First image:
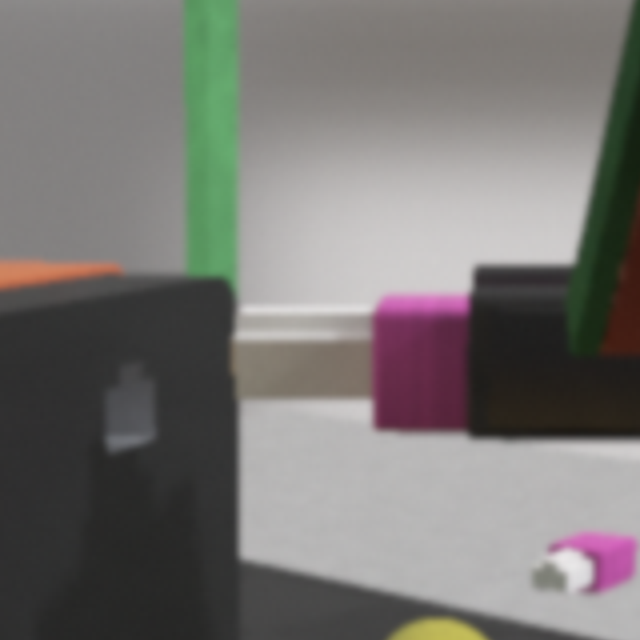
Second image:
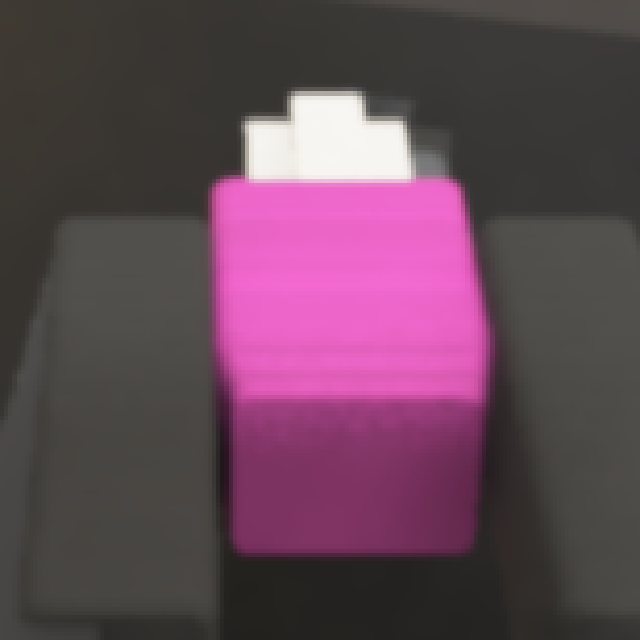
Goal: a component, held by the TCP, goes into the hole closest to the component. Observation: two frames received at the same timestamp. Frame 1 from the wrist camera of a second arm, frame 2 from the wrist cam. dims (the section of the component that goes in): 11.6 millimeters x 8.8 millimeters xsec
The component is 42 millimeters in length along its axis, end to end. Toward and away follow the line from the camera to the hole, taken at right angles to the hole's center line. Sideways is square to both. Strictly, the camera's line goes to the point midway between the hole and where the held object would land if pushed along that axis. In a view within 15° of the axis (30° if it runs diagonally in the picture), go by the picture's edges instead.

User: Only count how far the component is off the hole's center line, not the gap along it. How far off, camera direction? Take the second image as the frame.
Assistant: 5.9 mm too close to the camera.
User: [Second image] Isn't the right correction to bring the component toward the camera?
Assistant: No
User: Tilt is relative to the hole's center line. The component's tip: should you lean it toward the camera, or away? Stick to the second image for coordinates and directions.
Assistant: toward
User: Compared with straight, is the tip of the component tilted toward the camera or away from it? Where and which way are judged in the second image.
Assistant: The tip is tilted 6° away from the camera.
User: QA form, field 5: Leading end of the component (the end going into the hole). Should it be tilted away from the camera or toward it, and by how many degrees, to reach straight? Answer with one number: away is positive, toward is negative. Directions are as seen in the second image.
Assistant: -6°
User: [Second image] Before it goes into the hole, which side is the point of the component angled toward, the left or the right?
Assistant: It's angled toward the left.
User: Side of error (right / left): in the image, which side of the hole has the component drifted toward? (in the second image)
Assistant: Left
